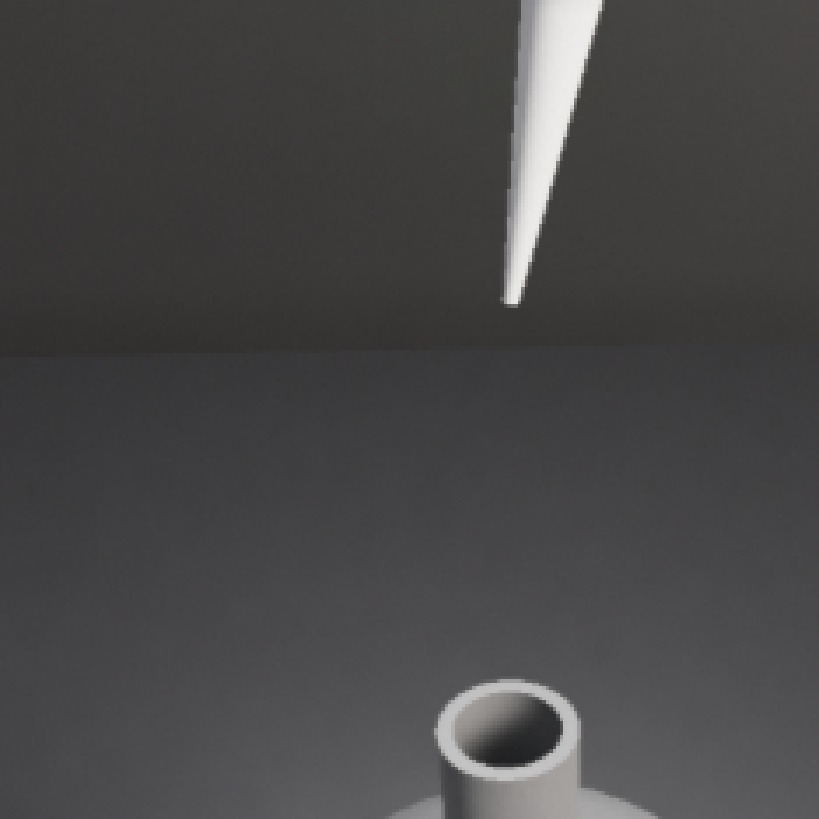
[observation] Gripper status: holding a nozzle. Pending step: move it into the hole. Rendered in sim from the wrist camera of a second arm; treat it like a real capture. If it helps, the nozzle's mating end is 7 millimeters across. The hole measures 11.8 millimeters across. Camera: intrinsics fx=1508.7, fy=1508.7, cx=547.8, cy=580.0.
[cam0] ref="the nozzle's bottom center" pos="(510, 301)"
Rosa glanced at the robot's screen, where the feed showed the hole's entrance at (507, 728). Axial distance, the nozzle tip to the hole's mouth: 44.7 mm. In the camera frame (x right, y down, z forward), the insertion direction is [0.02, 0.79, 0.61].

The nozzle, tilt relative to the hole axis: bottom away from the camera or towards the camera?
towards
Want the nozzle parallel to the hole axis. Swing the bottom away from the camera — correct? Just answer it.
yes
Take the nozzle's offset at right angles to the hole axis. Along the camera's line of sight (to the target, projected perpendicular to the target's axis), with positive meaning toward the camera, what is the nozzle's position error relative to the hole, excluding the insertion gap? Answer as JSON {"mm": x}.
{"mm": -10}
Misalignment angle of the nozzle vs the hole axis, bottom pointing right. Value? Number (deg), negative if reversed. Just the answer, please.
-11
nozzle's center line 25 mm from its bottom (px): (556, 27)
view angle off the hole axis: 47°
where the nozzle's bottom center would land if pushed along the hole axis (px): (523, 664)
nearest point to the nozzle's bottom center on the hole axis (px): (491, 357)
